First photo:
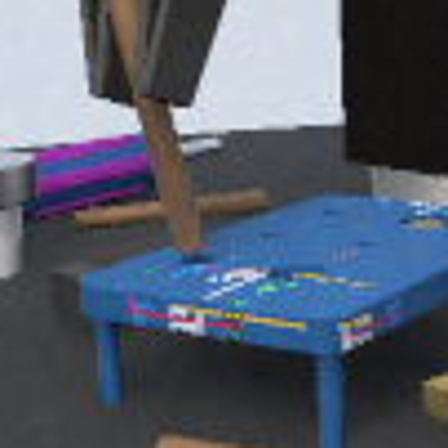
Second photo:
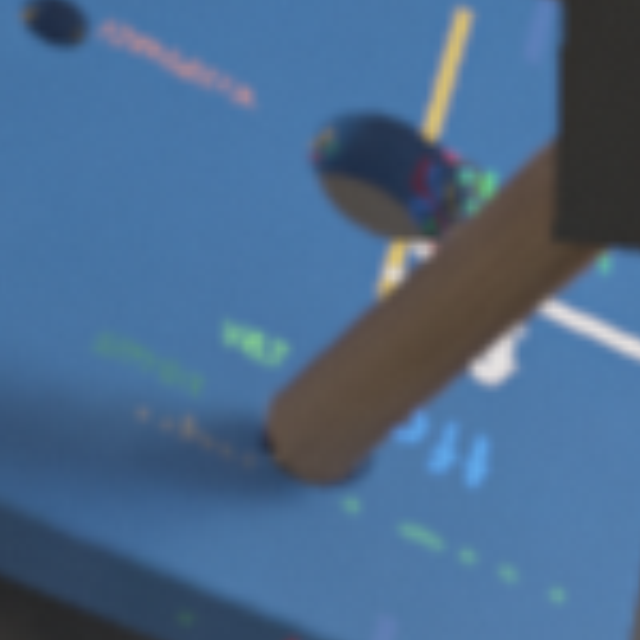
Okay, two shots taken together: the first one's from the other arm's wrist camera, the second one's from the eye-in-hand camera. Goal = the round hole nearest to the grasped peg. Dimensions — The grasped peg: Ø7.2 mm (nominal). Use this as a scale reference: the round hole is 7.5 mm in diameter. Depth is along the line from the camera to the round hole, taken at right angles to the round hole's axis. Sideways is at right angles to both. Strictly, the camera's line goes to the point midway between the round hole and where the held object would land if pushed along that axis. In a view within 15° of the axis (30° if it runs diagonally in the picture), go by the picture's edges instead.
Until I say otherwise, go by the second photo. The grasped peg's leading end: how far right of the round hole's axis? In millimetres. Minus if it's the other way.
-0.6

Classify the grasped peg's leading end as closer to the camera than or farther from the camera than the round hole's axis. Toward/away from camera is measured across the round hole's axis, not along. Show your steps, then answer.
The second photo: leading end at (304, 439), round hole at (315, 437)
The first photo: leading end at (191, 248), round hole at (198, 260)
Let g be the gap along the axis, d the offset away from the second photo's camera, and s the offset to the right in the second photo
s ≈ -0.6 mm
In the second photo it looks -0.5 mm out along the axis: 0.69 g + 0.72 d = -0.5
In the first photo it looks 2.8 mm out along the axis: 0.97 g - 0.18 d - 0.15 s = 2.8
Solving: g = 2.3 mm, d = -2.9 mm
So: Closer

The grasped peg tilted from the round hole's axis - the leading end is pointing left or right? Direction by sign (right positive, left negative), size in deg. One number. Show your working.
Leading end at (304, 439)
20 mm back along its center line: (481, 282)
If it were straight, that would be at (416, 239)
The difference has a component of 78.3 px right
At about 16.29 px/mm, that's 78.3 / 16.29 = 4.8 mm
Its rear end leans asin(4.8 / 20) = 14° that way, so its leading end points left
So: -14

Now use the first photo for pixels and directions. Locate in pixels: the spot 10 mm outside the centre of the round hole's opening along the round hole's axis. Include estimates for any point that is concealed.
(195, 216)

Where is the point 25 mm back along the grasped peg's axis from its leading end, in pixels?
(163, 144)

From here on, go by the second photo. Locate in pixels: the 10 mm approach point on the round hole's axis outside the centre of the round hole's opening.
(367, 343)

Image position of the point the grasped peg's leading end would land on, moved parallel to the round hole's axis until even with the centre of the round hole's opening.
(293, 459)

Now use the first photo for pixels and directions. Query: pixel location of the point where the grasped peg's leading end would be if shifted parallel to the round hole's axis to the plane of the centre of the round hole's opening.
(192, 258)
